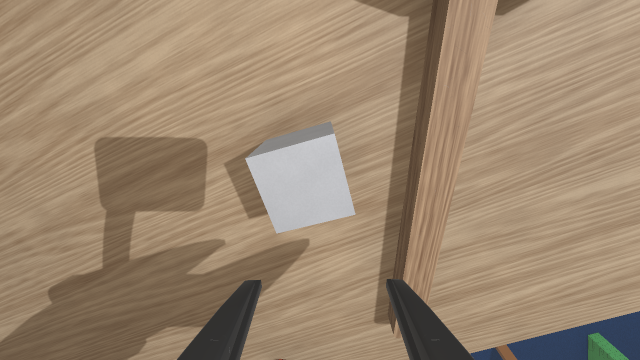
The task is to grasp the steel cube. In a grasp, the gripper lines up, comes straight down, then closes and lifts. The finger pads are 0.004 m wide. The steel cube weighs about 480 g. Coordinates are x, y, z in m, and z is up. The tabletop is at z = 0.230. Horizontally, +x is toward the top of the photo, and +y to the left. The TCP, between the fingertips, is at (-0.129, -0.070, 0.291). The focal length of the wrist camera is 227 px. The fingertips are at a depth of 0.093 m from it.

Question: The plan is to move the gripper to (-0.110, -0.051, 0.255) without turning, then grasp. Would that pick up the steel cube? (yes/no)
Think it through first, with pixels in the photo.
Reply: Open fingertips: (238, 200) and (334, 199)
Their height above the table: 0.025 m
Way in: a finger hits the steel cube at (336, 209).
Answer: no

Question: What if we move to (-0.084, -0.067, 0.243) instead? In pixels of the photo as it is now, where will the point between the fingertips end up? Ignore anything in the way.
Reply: (317, 146)

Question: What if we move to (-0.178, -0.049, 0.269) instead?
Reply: (286, 315)

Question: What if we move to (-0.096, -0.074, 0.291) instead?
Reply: (334, 212)

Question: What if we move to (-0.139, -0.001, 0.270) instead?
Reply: (188, 264)

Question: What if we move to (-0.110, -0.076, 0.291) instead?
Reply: (340, 243)

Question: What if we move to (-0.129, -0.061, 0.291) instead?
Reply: (300, 282)
